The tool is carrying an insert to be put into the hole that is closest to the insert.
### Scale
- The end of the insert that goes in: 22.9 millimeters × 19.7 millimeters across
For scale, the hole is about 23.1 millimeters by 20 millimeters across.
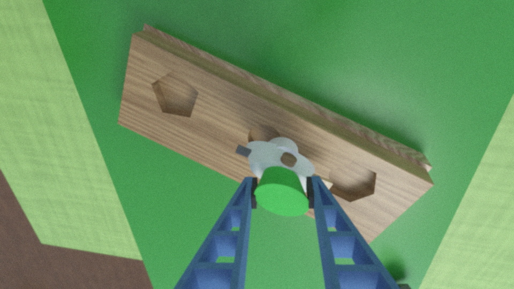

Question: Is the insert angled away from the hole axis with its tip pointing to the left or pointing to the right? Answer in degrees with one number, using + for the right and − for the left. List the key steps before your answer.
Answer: Tip at (280, 151)
30 mm back along its center line: (281, 184)
If it were straight, that would be at (272, 183)
The difference has a component of 8.7 px to the right
At about 2.06 px/mm, that's 8.7 / 2.06 = 4.2 mm
Its tail end leans asin(4.2 / 30) = 8° that way, so its tip points to the left
Answer: -8

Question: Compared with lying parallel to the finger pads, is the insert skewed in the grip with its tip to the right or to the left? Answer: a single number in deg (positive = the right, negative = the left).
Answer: 0

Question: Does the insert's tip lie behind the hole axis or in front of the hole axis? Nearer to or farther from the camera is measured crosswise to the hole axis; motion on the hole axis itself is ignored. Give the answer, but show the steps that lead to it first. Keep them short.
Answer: Tip at (280, 151), hole at (264, 139)
Gap along the axis ≈ 1.4 mm
Pushed straight in, it lands at (281, 149)
Its miss has a component of 4.6 px away from the viewer
Scale that way ≈ 1.46 px/mm
Offset = 4.6 / 1.46 = 3.2 mm
Answer: Behind

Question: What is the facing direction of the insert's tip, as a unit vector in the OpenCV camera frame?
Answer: [0.07, -0.51, 0.86]

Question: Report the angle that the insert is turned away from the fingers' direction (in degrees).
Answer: 0 deg

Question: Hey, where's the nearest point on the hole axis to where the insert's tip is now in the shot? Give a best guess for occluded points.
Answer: (264, 141)

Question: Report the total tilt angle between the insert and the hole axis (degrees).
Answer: 8 deg

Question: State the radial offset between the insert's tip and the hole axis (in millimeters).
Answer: 11.4 mm
